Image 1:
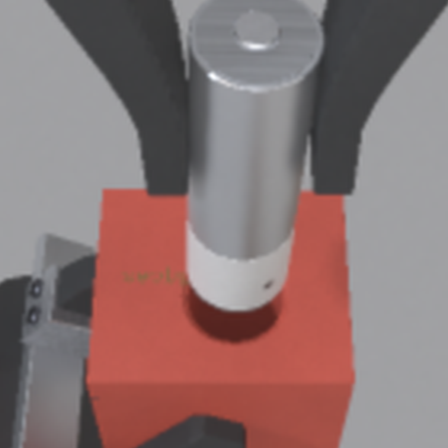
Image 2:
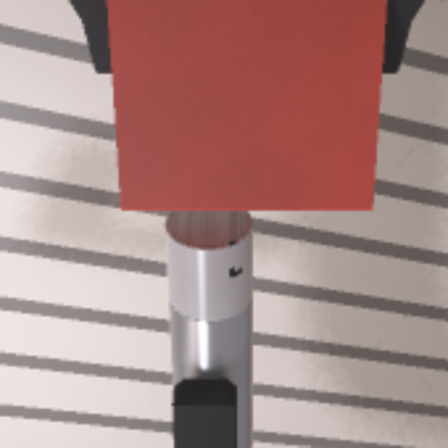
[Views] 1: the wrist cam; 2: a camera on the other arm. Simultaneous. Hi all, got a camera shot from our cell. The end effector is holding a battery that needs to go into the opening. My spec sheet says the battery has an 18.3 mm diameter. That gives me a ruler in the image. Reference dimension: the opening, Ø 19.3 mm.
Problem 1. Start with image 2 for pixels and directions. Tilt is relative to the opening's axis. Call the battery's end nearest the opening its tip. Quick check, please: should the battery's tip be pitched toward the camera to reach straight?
No
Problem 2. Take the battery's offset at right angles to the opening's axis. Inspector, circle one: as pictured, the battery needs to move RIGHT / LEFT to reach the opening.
Right
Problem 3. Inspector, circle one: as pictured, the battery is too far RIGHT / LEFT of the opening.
Left
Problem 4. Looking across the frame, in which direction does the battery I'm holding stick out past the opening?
To the left.
